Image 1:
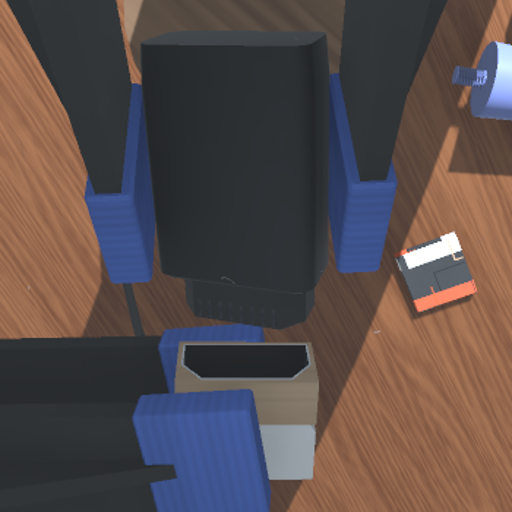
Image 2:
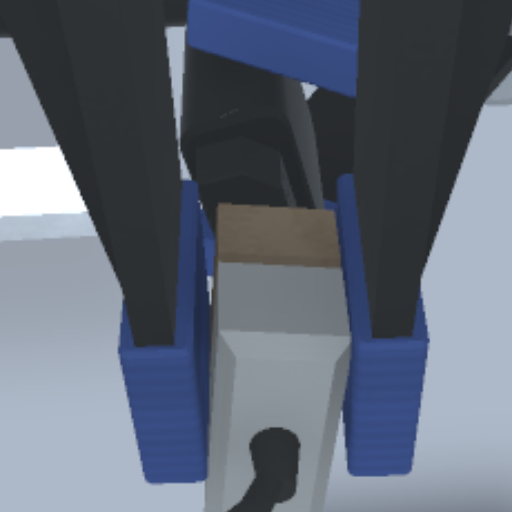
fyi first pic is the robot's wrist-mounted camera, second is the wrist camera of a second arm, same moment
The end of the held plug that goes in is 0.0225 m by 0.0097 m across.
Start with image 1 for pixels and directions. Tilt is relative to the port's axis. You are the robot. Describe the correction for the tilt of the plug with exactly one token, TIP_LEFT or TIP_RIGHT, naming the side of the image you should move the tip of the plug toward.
TIP_LEFT
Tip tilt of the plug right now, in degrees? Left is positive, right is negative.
-3°
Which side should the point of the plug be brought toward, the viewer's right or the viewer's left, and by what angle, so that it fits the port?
The viewer's left, 3°
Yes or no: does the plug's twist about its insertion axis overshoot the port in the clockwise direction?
Yes
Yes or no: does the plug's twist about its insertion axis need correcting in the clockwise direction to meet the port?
No
